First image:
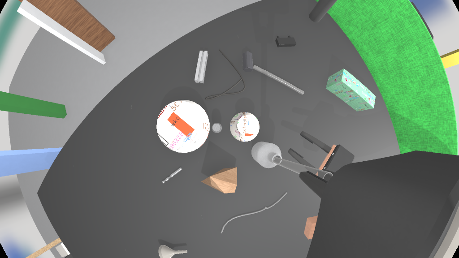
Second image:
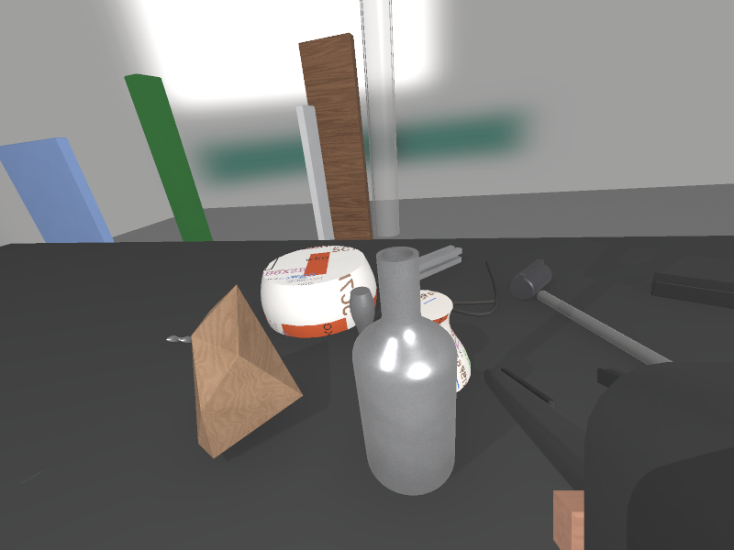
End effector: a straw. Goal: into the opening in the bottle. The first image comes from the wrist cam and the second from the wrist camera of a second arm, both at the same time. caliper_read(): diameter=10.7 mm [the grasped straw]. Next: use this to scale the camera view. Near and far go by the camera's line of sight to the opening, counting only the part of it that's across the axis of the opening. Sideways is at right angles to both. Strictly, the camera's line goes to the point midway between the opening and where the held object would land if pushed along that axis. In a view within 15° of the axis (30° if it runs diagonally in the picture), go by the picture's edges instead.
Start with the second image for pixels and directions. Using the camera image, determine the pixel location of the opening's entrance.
(397, 253)
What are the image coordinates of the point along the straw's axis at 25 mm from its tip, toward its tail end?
(384, 173)
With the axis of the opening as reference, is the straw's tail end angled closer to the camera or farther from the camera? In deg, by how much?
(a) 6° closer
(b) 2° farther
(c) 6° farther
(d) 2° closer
b
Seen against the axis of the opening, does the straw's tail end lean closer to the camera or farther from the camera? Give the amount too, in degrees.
2° farther
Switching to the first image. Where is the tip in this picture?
(275, 160)
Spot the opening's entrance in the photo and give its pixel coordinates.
(277, 159)
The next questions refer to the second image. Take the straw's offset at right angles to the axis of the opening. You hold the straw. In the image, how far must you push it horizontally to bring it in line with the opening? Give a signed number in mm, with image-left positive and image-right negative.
-4 mm
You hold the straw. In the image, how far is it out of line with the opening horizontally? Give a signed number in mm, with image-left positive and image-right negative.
+4 mm
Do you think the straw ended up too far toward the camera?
No
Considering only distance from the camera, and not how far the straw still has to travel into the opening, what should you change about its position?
Move it closer to the camera
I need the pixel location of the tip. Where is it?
(387, 233)
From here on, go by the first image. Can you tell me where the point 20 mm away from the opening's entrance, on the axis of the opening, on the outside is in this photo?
(281, 161)
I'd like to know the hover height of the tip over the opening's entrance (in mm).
8
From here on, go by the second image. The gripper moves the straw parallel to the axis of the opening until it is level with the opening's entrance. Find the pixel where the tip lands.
(388, 250)
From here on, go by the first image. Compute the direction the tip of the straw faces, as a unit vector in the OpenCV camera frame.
[-0.01, 0.09, 1.00]
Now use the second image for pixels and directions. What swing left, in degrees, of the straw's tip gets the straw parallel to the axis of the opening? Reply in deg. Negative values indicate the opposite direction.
-1
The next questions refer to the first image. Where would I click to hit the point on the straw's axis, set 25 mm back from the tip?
(280, 161)
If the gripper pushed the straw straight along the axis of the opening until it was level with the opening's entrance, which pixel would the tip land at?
(274, 159)
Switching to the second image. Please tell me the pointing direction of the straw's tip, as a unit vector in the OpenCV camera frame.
[0.07, 0.92, 0.38]
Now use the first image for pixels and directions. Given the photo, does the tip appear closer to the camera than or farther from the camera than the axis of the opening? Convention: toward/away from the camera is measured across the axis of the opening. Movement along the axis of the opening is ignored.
Closer
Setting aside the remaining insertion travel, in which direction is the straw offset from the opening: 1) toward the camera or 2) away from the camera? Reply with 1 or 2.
1
